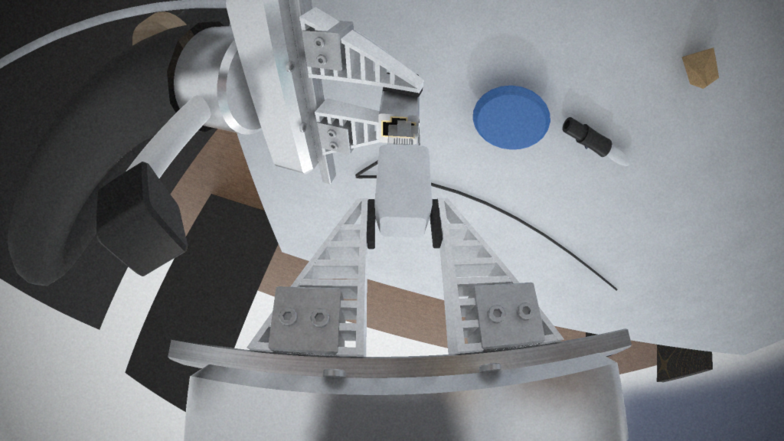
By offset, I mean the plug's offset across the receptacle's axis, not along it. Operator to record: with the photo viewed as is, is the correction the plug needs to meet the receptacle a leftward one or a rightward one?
Leftward
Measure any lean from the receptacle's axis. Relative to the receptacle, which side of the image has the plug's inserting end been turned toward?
Left
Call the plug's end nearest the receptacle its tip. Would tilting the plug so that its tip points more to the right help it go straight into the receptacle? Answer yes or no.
yes
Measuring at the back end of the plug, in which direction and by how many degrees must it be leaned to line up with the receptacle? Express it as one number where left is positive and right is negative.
+1.7°
